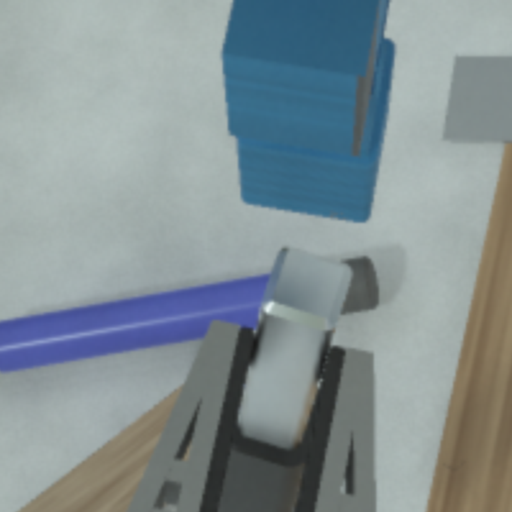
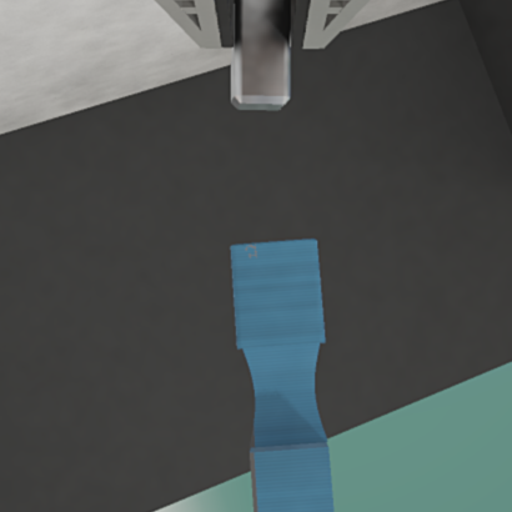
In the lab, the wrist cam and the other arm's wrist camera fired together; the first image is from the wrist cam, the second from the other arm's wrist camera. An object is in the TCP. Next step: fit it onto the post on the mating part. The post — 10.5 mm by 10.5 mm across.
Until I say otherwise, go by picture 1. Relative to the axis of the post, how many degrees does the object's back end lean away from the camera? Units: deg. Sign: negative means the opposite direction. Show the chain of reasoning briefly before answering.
Leading end at [315, 155]
30 mm back along its center line: [317, 45]
If it were straight, that would be at [345, 21]
The difference has a component of 28.3 px towards the camera
At about 7.88 px/mm, that's 28.3 / 7.88 = 3.6 mm
Its back end leans asin(3.6 / 30) = 7° that way, so its leading end points away from the camera
Answer: -7
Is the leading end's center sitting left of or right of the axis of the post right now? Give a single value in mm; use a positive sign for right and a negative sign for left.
-3.0
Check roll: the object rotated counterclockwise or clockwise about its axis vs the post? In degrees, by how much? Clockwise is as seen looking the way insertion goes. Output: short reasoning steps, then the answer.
Across its leading end, its midline runs from [251, 144] to [379, 165]
Matched to the post, that would run from [253, 137] to [377, 172]
So it's rolled about 7° counterclockwise
Answer: Counterclockwise, 7°
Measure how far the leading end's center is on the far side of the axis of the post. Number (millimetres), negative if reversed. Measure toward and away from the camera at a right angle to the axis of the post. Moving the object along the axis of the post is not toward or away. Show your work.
Picture 1: leading end at [315, 155], post at [308, 284]
Picture 2: leading end at [273, 246], post at [260, 106]
Let g be the gap along the axis, d the offset away from picture 1's camera, and s the offset to the right in picture 1
s ≈ -3.0 mm
In picture 1 it looks 15.5 mm out along the axis: 0.43 g + 0.9 d + 0.01 s = 15.5
In picture 2 it looks 26.4 mm out along the axis: 0.99 g + 0.15 d = 26.4
Solving: g = 25.9 mm, d = 4.9 mm
Answer: 4.9
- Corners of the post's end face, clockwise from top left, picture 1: [288, 250], [344, 267], [328, 319], [271, 301]
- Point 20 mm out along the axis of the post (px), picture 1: [325, 217]
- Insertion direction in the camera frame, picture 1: [-0.14, 0.45, 0.88]
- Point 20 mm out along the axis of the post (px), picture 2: [259, 214]
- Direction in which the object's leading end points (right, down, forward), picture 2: [-0.07, -0.98, 0.19]
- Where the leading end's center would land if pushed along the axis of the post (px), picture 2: [274, 110]
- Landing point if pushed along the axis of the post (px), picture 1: [294, 246]
